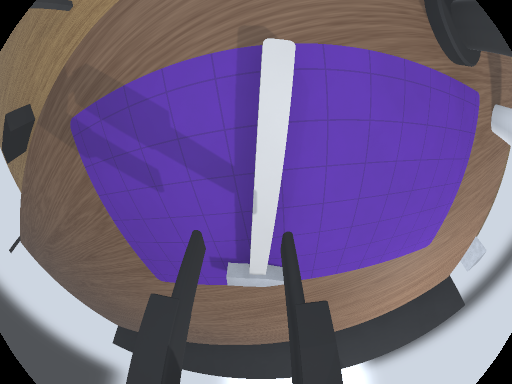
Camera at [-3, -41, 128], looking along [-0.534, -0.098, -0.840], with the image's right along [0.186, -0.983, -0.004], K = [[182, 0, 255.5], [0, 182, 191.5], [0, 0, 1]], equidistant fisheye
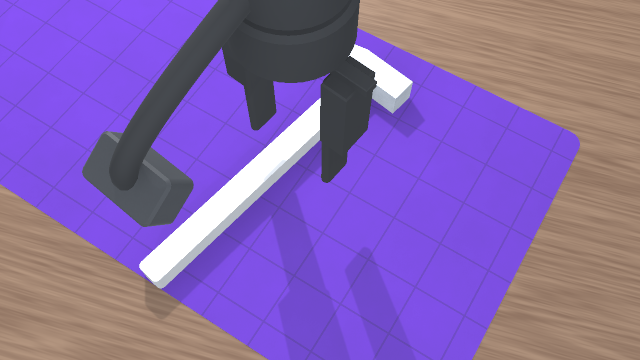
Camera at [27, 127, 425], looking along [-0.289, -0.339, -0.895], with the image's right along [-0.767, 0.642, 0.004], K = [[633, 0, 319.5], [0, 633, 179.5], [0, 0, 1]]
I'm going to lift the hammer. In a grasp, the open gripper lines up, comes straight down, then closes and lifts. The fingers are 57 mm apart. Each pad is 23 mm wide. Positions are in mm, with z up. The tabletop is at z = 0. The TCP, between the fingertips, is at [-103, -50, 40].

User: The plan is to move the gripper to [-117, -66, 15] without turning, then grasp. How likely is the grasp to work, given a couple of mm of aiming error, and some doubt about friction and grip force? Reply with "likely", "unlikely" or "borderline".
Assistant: borderline

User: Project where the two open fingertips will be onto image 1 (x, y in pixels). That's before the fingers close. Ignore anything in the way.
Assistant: [228, 232] and [291, 232]

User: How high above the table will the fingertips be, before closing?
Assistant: 15 mm

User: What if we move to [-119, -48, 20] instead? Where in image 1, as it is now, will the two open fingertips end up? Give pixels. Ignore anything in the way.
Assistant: [206, 234] and [271, 235]

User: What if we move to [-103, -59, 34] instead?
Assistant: [216, 236] and [291, 237]
